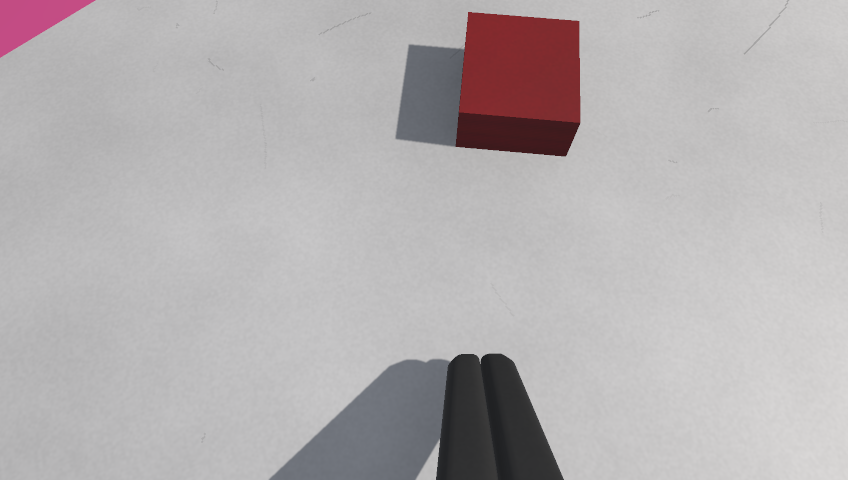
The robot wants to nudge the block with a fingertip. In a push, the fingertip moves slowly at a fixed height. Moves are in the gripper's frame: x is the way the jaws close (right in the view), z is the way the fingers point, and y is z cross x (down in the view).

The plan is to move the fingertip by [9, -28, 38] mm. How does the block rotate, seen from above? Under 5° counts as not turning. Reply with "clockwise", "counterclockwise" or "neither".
neither
